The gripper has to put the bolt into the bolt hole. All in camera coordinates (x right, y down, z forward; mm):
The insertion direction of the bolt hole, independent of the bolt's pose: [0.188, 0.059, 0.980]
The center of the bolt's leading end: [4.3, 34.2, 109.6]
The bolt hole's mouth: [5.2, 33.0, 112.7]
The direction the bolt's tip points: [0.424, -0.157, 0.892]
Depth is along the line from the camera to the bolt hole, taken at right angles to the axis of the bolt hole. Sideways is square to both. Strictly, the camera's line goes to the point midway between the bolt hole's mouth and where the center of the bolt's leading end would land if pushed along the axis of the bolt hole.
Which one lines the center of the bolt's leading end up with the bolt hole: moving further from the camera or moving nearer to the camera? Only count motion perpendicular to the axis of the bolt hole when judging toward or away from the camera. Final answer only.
Nearer
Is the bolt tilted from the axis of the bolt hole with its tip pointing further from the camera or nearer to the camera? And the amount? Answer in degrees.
Nearer, 18.2 degrees
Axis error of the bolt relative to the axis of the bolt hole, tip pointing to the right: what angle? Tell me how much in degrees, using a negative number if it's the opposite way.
5.9
